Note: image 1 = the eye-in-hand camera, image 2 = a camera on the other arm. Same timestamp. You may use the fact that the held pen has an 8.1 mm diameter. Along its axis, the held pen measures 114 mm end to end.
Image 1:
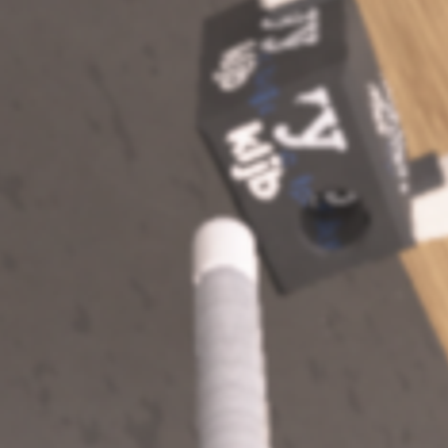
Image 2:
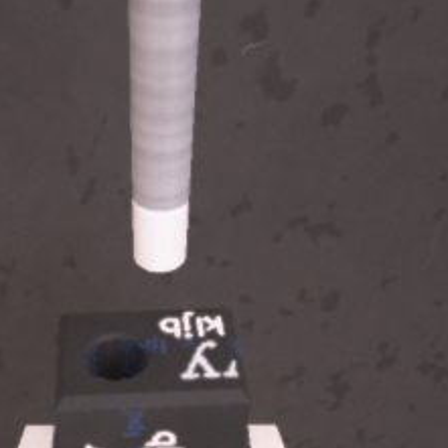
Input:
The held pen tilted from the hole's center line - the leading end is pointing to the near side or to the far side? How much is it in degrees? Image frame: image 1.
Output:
1.8° to the far side
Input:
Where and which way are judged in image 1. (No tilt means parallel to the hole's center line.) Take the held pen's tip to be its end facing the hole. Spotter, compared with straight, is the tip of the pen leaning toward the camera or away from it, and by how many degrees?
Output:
Away from the camera, 1.8°
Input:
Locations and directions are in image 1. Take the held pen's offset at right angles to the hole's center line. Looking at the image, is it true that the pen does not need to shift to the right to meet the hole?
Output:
No
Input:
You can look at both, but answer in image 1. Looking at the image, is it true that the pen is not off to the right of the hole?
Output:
Yes
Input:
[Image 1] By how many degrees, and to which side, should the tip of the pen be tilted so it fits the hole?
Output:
3.3° to the right
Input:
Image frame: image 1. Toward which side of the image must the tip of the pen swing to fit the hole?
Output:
Right
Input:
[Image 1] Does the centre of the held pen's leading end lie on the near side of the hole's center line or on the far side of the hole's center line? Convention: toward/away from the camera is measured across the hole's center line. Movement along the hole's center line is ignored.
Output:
near side
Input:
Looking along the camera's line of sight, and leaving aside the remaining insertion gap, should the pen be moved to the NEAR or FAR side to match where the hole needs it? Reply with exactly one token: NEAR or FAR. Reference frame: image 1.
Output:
FAR
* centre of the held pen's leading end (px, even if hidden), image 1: [222, 243]
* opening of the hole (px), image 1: [333, 222]
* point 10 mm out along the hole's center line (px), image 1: [335, 264]
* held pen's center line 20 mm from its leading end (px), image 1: [227, 331]
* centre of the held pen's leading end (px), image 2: [159, 260]
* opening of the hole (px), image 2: [116, 356]
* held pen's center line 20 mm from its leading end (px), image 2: [161, 137]
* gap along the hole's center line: 7.7 mm
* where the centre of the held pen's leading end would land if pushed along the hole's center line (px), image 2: [159, 299]
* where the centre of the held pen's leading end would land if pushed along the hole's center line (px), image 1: [224, 211]
